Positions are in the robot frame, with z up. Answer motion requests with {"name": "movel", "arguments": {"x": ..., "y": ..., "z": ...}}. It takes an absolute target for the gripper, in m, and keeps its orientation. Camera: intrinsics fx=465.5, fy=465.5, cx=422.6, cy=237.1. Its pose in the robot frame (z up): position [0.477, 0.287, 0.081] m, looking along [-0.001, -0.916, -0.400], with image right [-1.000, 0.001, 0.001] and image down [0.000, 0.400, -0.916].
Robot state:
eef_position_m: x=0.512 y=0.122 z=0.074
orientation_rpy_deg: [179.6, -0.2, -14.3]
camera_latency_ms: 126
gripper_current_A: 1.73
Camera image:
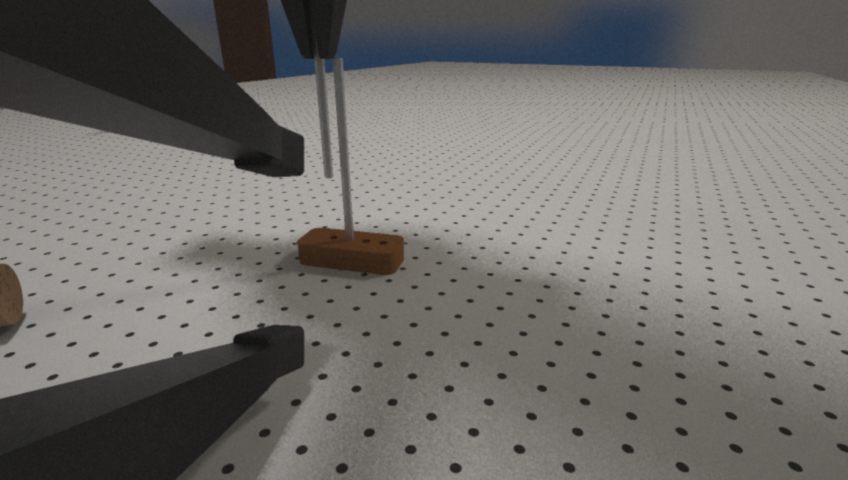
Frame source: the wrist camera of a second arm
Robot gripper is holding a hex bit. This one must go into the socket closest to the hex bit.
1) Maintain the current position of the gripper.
{"name": "movel", "arguments": {"x": 0.512, "y": 0.122, "z": 0.074}}

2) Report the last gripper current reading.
1.73 A
